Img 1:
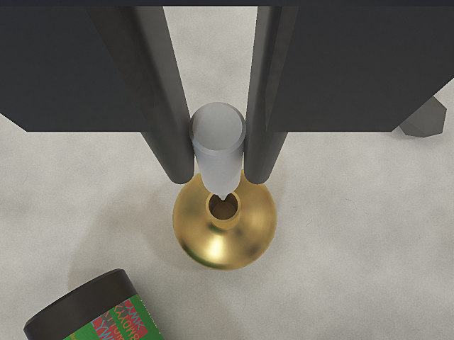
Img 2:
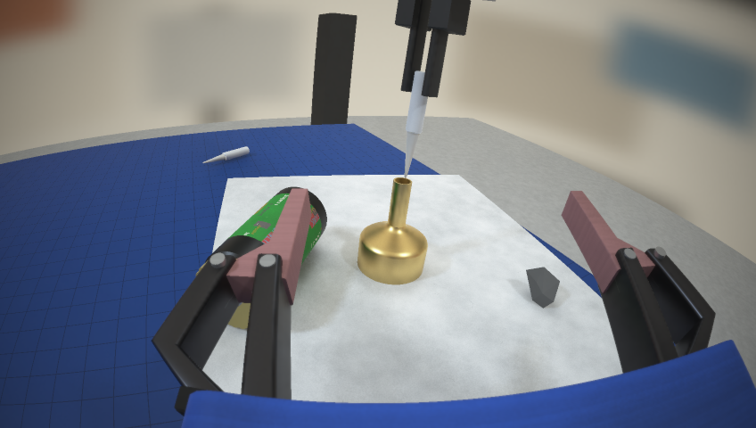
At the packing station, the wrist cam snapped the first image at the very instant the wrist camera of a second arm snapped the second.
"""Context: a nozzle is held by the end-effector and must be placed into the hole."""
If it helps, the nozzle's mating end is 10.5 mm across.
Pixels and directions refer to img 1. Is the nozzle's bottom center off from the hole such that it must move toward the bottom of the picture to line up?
Yes
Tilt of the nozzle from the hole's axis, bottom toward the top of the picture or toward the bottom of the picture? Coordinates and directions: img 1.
Down
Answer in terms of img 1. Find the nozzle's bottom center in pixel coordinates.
(222, 197)
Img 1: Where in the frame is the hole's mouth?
(223, 205)
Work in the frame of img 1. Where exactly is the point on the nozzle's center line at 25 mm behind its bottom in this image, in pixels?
(222, 186)
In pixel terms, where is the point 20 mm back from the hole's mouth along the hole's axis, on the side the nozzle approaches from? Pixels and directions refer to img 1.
(222, 199)
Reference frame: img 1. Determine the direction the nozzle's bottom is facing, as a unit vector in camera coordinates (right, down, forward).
[0.00, 0.26, 0.97]
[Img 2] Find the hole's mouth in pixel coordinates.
(402, 180)
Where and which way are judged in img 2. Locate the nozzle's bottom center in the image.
(405, 177)
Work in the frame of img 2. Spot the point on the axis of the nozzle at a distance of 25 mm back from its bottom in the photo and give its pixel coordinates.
(410, 149)
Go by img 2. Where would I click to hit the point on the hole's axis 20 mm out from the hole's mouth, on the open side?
(406, 159)
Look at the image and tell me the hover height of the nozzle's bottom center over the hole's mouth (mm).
2.6 mm
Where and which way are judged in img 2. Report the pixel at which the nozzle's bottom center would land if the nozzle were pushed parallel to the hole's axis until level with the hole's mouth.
(405, 180)
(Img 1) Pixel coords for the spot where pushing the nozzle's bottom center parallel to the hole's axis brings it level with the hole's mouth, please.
(223, 198)
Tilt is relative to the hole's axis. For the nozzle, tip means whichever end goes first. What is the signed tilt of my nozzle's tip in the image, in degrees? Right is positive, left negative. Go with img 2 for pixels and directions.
-2°
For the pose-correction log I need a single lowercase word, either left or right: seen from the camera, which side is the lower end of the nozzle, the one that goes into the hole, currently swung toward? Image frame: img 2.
left
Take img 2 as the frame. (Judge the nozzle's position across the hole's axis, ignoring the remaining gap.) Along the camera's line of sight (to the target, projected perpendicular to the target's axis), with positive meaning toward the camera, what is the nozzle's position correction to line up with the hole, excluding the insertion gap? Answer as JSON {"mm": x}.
{"mm": 2.5}
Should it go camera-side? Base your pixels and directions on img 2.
Yes.
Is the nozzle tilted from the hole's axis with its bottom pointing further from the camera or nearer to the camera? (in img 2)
Nearer
